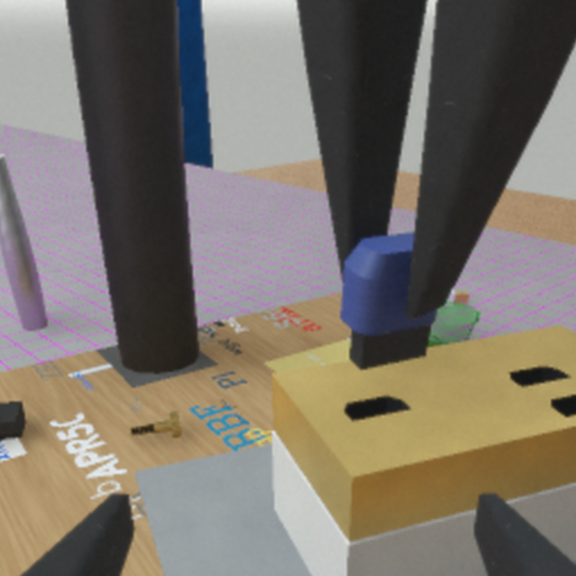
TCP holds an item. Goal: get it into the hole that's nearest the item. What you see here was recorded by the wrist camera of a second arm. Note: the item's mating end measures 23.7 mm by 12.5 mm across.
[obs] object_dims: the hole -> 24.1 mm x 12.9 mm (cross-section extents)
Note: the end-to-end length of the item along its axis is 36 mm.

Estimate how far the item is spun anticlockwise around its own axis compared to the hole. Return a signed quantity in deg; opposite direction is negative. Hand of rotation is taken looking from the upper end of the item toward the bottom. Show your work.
Across its bottom, its midline runs from (350,361) to (414,347)
Matched to the hole, that would run from (349,359) to (416,348)
So it's rolled about 4° anticlockwise
So: 4

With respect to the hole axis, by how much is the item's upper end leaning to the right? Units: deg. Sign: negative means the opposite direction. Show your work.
Bottom at (383,354)
30 mm back along its center line: (395,262)
If it were straight, that would be at (390,259)
The difference has a component of 5.2 px to the right
At about 3.49 px/mm, that's 5.2 / 3.49 = 1.5 mm
Its upper end leans asin(1.5 / 30) = 3° that way, so its bottom points to the left
So: 3

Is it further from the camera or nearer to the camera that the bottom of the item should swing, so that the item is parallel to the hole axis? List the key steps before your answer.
If it were straight, the item would be seen about 66° from end-on
It's seen about 61° from end-on
Its upper end leans 66 - 61 = 5° nearer to the camera, so its bottom points further from the camera
So: Nearer

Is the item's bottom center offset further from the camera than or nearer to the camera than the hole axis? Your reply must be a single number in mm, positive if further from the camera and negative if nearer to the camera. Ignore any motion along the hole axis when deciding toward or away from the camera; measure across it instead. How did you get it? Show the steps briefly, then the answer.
Bottom at (383,354), hole at (374,407)
Gap along the axis ≈ 29.4 mm
Pushed straight in, it lands at (377,433)
Its miss has a component of 26.3 px nearer to the camera
Scale that way ≈ 1.41 px/mm
Offset = 26.3 / 1.41 = 18.7 mm
So: -18.7

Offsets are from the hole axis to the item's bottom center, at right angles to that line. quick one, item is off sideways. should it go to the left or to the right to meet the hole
to the left

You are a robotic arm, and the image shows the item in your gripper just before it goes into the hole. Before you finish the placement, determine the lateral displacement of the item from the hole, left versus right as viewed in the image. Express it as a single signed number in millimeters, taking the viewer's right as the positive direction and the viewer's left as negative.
+1.6 mm
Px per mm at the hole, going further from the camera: 1.3
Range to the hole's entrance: 23.6 cm
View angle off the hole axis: 61°
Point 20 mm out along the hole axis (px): (378,356)
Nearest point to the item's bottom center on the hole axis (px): (380,331)
